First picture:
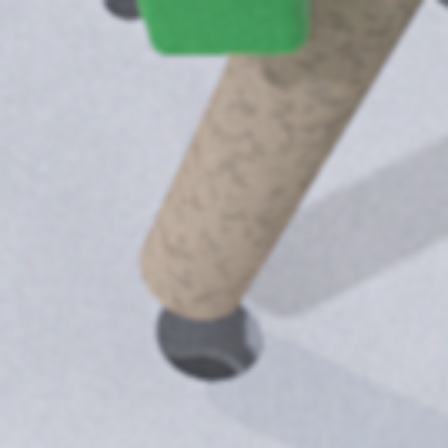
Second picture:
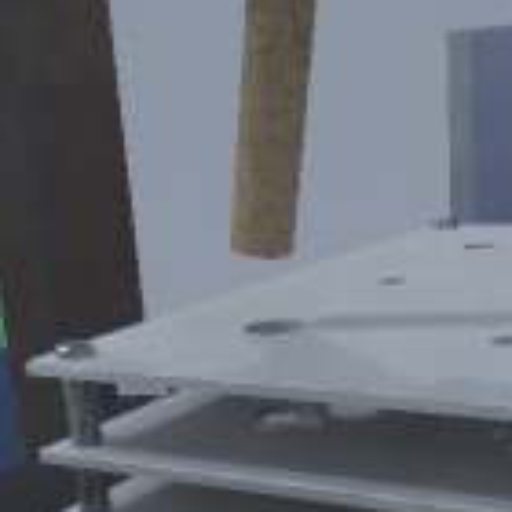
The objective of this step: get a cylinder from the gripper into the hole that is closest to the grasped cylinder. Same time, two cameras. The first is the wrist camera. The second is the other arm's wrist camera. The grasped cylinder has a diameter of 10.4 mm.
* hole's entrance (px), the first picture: (210, 332)
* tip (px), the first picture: (194, 269)
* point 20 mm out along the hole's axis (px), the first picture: (225, 227)
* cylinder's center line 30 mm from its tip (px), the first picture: (299, 72)
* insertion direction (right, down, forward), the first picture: [-0.18, 0.37, 0.91]
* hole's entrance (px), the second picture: (276, 326)
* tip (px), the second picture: (261, 249)
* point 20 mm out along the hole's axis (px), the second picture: (267, 201)
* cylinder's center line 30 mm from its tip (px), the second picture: (277, 53)
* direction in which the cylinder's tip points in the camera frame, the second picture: [-0.10, 0.86, 0.50]
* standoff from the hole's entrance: 12 mm
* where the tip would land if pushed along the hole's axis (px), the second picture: (267, 325)
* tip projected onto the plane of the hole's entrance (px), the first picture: (187, 331)
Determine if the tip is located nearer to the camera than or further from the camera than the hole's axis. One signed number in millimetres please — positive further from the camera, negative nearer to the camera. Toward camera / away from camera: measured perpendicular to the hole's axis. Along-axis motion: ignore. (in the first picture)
0
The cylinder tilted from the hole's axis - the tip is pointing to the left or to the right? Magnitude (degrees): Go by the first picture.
left, 12°
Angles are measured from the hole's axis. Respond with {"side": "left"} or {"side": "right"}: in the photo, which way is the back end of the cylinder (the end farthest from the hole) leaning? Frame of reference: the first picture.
{"side": "right"}
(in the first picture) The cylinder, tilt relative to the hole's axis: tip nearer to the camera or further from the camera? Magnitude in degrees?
nearer, 2°
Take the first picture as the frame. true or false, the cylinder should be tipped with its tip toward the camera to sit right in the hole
false
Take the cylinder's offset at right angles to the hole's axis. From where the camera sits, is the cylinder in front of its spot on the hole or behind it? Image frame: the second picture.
behind
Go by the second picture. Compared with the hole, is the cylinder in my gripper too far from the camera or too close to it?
It's too far from the camera.
